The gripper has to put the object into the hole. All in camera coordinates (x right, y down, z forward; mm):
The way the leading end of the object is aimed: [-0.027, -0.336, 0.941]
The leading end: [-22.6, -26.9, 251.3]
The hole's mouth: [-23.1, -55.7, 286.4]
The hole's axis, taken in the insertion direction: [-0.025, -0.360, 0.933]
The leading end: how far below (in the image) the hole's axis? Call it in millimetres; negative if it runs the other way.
14.2
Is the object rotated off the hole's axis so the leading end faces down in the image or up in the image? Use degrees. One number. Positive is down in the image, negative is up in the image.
1.4
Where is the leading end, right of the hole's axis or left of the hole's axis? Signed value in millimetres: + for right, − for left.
-0.6
